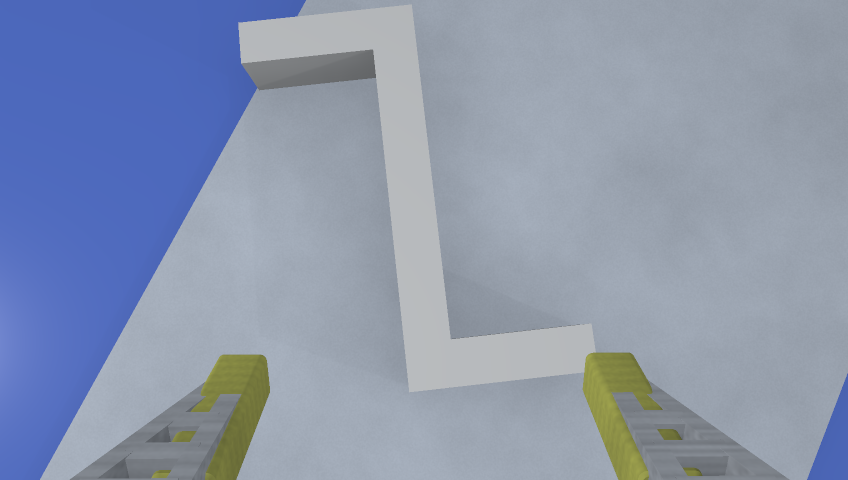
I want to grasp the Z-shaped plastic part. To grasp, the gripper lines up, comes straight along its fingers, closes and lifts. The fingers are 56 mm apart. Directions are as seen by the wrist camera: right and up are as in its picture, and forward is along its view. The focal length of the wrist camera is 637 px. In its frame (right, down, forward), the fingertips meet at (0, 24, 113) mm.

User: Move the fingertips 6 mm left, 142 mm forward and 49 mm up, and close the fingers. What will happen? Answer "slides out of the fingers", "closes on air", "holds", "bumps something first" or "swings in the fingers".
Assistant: holds
